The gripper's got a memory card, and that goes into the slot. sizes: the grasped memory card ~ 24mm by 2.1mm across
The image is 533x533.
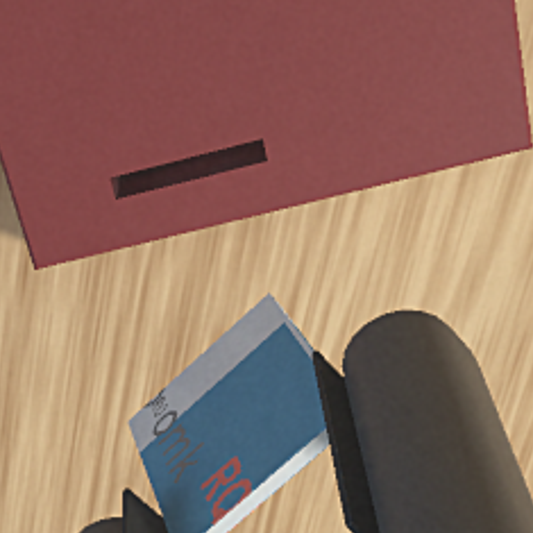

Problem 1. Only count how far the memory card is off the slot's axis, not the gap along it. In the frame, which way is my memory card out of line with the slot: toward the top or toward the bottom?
bottom
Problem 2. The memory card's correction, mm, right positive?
-3.0 mm
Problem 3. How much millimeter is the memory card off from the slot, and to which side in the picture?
3.0 mm to the right
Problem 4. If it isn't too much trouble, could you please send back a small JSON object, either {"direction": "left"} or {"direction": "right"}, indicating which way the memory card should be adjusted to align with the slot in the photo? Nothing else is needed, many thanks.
{"direction": "left"}
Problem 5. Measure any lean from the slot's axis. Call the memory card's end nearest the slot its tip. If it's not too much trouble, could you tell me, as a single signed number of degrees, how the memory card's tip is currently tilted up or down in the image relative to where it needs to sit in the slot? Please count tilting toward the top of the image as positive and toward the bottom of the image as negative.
+1.8°
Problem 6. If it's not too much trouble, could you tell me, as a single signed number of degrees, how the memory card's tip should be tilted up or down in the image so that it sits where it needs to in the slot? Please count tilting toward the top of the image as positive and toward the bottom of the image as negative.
-1.8°
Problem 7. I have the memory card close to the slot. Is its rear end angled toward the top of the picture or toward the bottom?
Bottom
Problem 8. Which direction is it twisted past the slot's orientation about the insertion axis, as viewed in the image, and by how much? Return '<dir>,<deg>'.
counterclockwise,27.5
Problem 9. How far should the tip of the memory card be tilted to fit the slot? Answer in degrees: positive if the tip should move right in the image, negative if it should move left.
+13.0°
